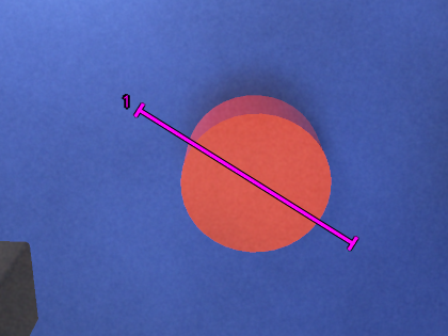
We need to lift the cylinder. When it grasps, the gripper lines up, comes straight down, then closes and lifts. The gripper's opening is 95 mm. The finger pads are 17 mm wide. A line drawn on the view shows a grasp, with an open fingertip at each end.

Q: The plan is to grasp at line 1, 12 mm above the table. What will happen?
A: It's held firmly, and lifts cleanly.
